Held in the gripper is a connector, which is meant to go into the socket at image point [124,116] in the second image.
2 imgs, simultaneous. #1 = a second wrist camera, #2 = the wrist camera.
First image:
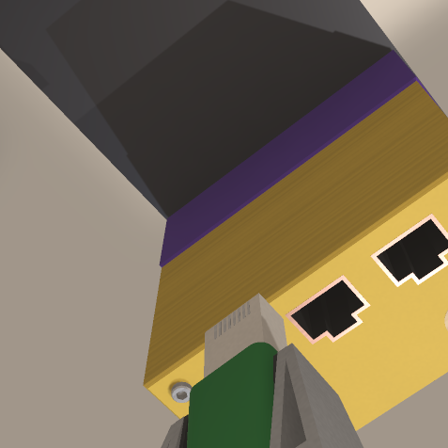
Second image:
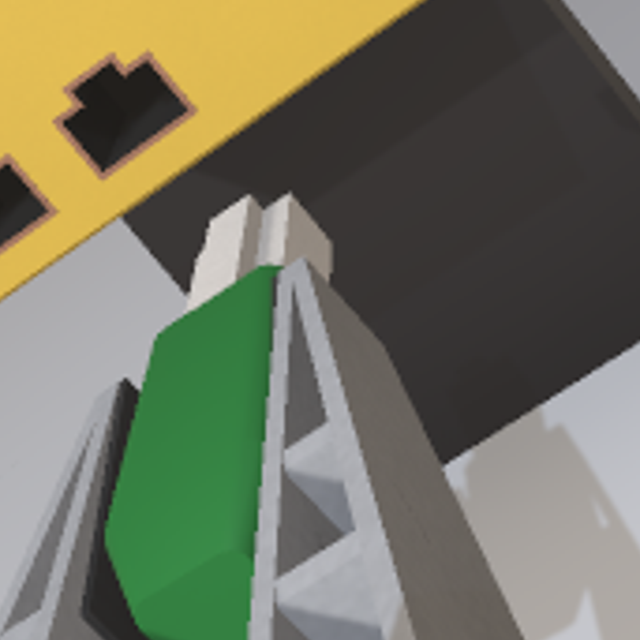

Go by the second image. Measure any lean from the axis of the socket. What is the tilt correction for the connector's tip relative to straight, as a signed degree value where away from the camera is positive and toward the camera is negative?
+2.2°
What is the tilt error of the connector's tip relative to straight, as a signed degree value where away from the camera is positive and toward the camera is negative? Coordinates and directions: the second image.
-2.2°
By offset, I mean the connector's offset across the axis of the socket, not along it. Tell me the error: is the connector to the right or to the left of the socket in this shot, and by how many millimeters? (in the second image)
To the right, 17 millimeters
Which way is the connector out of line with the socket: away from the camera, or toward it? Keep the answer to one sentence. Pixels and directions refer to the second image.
It is out of line away from the camera.
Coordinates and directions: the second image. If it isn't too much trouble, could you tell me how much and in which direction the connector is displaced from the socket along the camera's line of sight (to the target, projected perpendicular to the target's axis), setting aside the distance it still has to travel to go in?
3 mm away from the camera
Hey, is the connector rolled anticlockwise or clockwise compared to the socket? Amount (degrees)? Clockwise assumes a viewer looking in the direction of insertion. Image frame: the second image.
0.0°
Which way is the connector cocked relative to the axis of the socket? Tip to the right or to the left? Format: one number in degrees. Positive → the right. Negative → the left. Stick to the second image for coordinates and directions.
0.3
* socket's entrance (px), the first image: [327, 310]
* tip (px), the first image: [244, 324]
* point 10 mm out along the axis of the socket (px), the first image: [335, 345]
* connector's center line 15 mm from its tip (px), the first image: [247, 387]
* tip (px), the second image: [264, 247]
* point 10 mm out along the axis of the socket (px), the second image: [107, 158]
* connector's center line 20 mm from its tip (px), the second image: [246, 384]
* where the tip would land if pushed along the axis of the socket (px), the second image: [271, 184]
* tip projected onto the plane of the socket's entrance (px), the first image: [242, 279]
